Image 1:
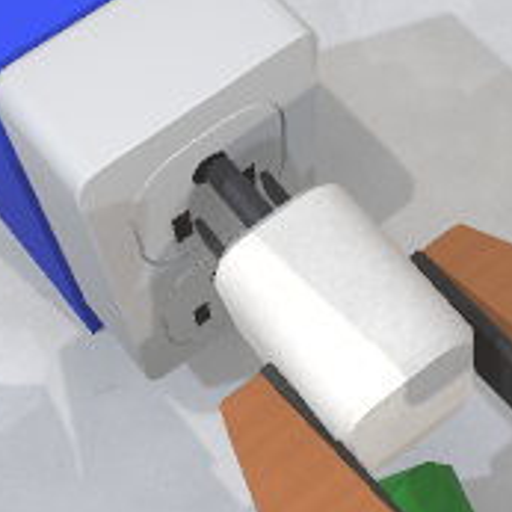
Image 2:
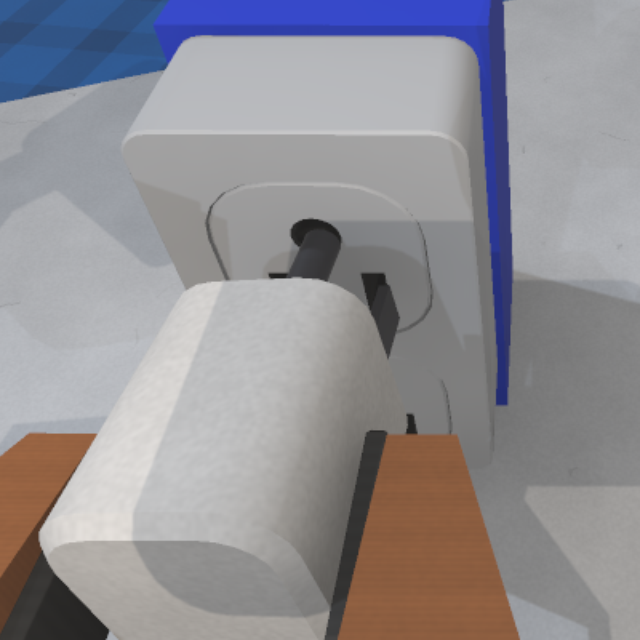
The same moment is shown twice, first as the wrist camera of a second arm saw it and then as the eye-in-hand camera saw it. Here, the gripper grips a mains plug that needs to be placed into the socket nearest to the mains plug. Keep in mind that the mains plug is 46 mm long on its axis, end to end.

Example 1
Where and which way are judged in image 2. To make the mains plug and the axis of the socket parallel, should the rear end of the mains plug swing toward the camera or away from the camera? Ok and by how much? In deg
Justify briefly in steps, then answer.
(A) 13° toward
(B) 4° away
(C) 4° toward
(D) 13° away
Tip at (335, 274)
30 mm back along its center line: (262, 463)
If it were straight, that would be at (284, 480)
The difference has a component of 10.4 px toward the camera
At about 4.48 px/mm, that's 10.4 / 4.48 = 2.3 mm
Its rear end leans asin(2.3 / 30) = 4° that way, so its tip points away from the camera
So: B

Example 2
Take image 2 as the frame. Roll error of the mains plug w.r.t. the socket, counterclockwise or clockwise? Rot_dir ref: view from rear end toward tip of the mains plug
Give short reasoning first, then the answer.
Across its tip, its midline runs from (285, 276) to (386, 272)
Matched to the socket, that would run from (284, 272) to (387, 276)
So it's rolled about 7° counterclockwise
So: Counterclockwise

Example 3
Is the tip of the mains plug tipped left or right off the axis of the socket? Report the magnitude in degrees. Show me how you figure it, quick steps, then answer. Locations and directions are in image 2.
Tip at (335, 274)
30 mm back along its center line: (262, 463)
If it were straight, that would be at (284, 480)
The difference has a component of 25.6 px left
At about 9.67 px/mm, that's 25.6 / 9.67 = 2.6 mm
Its rear end leans asin(2.6 / 30) = 5° that way, so its tip points right
So: 5° right
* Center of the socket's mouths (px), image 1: (212, 188)
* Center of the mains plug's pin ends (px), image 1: (225, 187)
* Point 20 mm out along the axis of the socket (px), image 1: (295, 280)
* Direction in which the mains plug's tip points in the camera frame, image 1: [-0.58, -0.71, 0.40]
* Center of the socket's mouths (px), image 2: (324, 267)
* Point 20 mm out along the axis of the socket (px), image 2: (291, 392)
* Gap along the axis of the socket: 1.0 mm
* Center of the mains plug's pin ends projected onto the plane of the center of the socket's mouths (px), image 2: (337, 269)
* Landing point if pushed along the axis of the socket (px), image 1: (221, 183)
